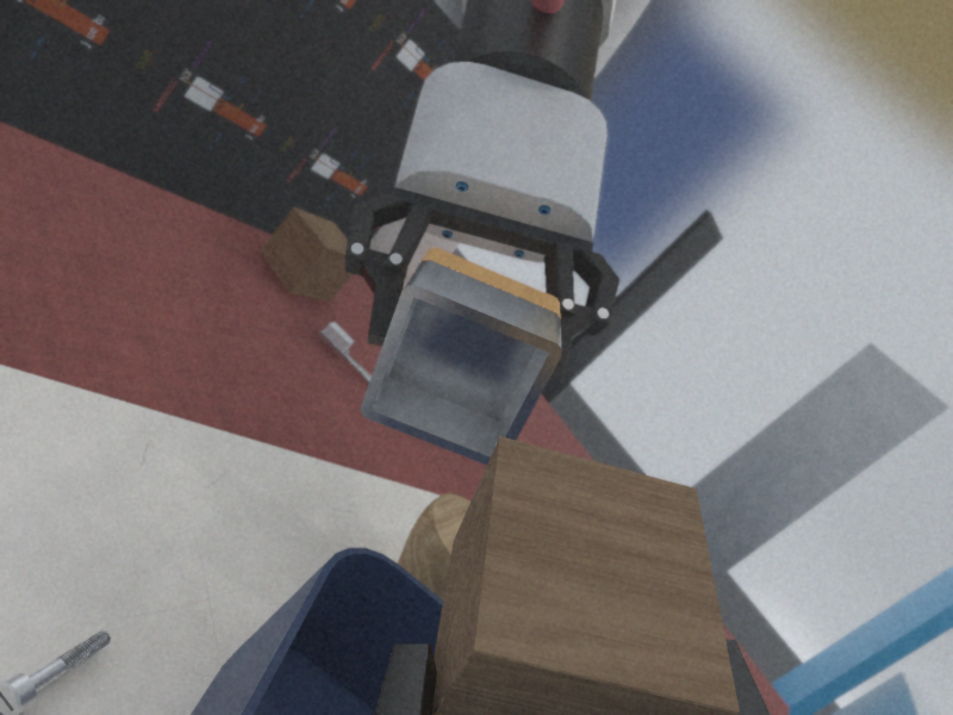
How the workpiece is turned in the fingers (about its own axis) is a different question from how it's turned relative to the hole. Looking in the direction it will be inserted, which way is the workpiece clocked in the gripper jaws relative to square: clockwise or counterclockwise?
Clockwise

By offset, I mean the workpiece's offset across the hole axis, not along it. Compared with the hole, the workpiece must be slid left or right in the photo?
Left

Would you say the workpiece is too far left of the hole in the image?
No

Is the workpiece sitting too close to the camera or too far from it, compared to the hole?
Too far

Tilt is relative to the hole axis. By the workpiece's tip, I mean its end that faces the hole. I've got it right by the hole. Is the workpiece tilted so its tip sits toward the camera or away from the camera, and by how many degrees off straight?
Tip toward the camera, 14°

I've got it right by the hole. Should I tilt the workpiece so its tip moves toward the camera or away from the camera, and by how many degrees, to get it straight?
Tip away from the camera, 14°

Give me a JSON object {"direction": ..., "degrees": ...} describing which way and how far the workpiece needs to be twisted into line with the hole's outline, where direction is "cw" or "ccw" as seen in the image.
{"direction": "cw", "degrees": 6}

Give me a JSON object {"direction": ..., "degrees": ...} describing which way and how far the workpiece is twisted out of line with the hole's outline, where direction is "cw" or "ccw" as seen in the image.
{"direction": "ccw", "degrees": 6}

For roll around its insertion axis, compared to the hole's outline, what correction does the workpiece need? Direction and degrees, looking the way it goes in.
Clockwise 6°
